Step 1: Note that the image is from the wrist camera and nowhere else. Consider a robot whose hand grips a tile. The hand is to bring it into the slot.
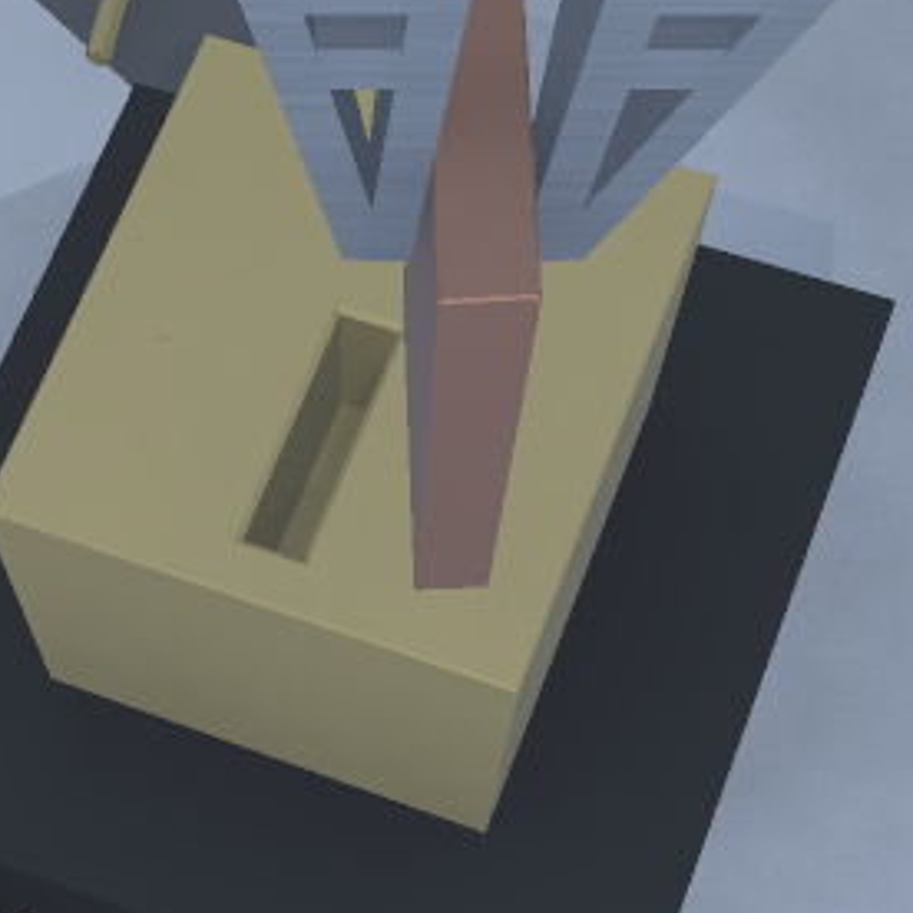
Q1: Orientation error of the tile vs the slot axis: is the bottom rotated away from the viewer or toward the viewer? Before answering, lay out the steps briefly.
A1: If it were straight, the tile would be seen about 29° from end-on
It's seen about 26° from end-on
Its rear end leans 29 - 26 = 3° toward the viewer, so its bottom points away from the viewer
Answer: away

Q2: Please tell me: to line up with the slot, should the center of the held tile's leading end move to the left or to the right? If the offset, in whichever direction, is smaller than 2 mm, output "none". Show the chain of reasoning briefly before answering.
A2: Bottom at (444, 441), slot at (321, 431)
Gap along the axis ≈ 25.3 mm
Pushed straight in, it lands at (432, 567)
Its miss has a component of 113.9 px to the right
Scale that way ≈ 9.89 px/mm
Offset = 113.9 / 9.89 = 11.5 mm
Answer: left

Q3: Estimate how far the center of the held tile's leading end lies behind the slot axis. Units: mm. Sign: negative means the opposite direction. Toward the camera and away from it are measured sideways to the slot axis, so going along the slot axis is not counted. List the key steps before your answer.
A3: Bottom at (444, 441), slot at (321, 431)
Gap along the axis ≈ 25.3 mm
Pushed straight in, it lands at (432, 567)
Its miss has a component of 135.3 px toward the viewer
Scale that way ≈ 8.91 px/mm
Offset = 135.3 / 8.91 = 15.2 mm
Answer: -15.2

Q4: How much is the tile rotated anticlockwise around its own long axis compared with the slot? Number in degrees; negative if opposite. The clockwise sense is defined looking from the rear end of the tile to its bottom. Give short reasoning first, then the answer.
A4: Across its bottom, its midline runs from (408, 443) to (480, 440)
Matched to the slot, that would run from (410, 430) to (478, 452)
So it's rolled about 23° anticlockwise
Answer: 23
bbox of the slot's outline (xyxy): [241, 310, 399, 557]
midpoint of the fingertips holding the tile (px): (461, 235)
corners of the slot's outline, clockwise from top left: (340, 310), (399, 328), (302, 557), (241, 537)
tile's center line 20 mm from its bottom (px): (456, 323)
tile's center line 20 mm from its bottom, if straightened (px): (456, 311)
